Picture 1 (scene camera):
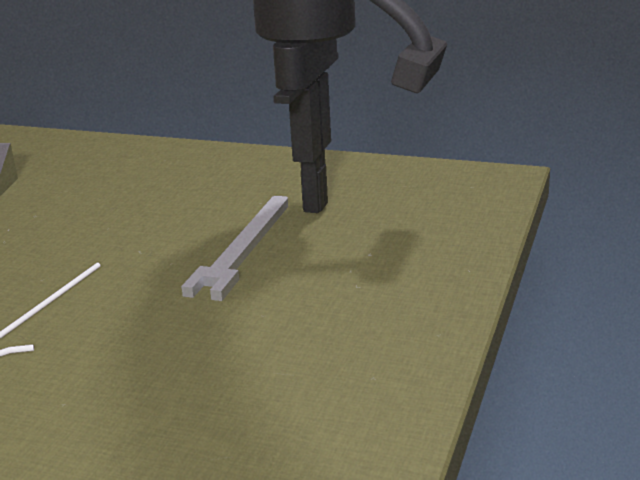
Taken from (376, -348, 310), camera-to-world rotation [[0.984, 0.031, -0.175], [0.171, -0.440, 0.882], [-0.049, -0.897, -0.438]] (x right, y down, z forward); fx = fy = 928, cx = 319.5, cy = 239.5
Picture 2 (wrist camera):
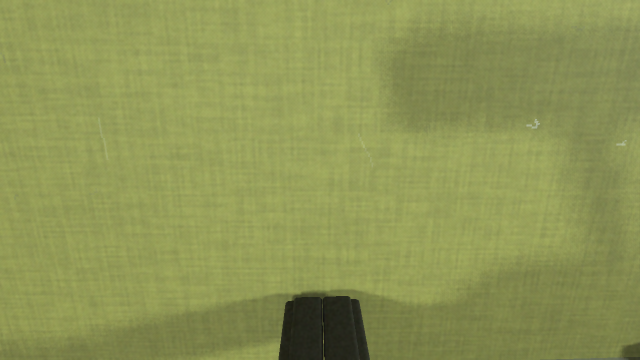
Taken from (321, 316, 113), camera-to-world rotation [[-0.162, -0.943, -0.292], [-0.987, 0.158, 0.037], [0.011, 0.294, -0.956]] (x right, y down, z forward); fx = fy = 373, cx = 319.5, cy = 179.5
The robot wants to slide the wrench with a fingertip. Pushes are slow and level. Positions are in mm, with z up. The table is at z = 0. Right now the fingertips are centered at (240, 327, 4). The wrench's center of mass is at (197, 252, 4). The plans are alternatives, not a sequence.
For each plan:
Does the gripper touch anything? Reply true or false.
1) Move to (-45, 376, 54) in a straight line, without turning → true
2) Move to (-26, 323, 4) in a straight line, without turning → true
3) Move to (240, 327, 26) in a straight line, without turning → false
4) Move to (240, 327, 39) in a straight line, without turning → false
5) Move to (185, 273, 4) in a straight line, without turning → true
